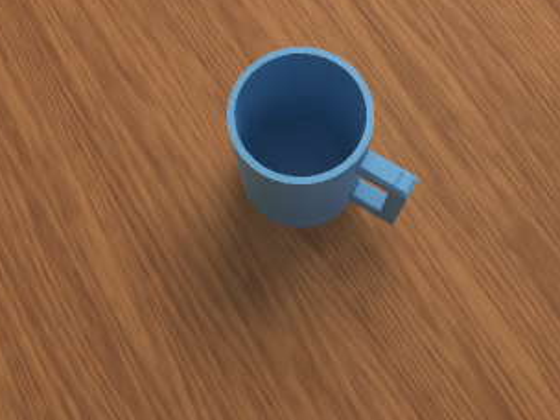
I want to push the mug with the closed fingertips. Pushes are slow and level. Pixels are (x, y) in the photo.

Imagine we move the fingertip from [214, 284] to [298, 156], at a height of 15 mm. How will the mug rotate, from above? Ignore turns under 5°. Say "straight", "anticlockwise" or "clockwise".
clockwise
